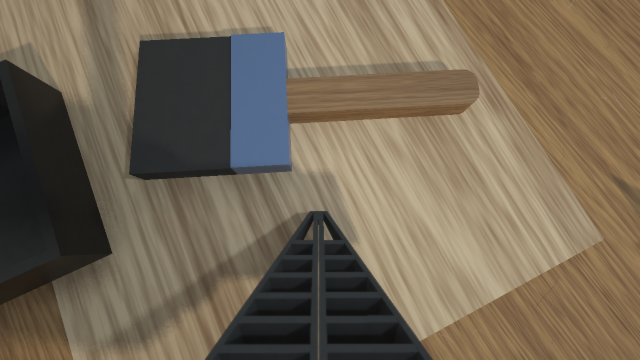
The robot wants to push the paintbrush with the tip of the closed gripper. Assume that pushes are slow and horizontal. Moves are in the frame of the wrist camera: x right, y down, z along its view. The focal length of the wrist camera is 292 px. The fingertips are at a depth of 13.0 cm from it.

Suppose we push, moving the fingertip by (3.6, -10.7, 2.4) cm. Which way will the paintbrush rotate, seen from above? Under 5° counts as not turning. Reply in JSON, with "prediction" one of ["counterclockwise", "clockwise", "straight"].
{"prediction": "counterclockwise"}

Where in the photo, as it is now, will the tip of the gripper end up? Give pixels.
(387, 5)

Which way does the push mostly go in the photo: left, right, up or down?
up

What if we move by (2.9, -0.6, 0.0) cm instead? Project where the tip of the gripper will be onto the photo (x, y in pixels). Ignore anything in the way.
(382, 202)
